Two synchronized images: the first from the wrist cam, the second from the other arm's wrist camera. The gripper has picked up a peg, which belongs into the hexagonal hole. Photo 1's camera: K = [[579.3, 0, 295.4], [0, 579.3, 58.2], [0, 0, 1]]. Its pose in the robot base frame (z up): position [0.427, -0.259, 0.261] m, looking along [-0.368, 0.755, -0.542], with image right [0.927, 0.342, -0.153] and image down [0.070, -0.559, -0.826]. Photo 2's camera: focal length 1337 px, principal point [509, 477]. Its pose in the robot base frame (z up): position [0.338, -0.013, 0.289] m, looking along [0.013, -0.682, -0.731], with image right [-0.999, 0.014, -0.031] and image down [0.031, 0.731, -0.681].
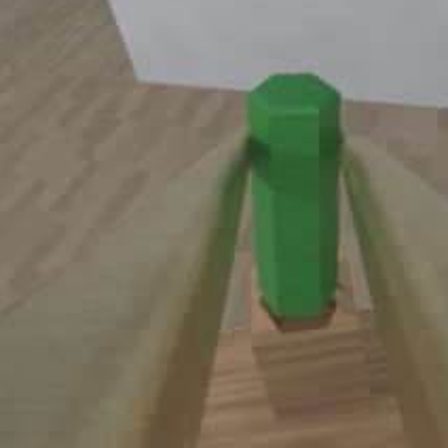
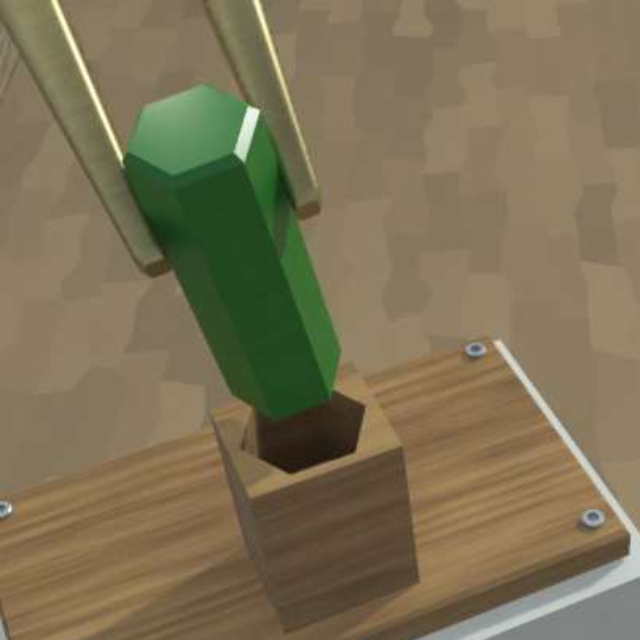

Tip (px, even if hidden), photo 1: [298, 290]
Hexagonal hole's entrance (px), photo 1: [301, 295]
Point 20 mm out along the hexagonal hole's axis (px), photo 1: [289, 246]
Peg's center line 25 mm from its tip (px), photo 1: [296, 210]
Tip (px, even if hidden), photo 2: [288, 376]
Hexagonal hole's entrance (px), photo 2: [303, 426]
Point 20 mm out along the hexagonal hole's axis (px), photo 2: [286, 339]
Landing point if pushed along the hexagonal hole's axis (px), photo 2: [295, 411]
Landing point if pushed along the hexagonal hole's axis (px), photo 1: [302, 310]
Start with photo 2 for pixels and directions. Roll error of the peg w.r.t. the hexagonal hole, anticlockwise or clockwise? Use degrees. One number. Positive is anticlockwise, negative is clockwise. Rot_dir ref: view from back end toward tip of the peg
-3
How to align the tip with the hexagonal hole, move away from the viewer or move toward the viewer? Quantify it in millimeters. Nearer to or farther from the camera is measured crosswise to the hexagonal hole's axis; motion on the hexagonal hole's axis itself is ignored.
4.2 mm toward
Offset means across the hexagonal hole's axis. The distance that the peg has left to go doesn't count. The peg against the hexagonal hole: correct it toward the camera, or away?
toward the camera
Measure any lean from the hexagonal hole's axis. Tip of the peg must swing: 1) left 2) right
1
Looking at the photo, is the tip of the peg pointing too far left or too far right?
It's pointing too far right.
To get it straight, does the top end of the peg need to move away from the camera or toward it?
Away
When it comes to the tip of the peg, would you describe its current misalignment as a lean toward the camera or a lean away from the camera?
Away
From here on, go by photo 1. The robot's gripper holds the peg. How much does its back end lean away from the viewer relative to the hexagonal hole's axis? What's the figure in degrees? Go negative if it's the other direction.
7
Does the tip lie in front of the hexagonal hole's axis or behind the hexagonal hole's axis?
In front
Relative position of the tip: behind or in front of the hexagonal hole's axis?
In front
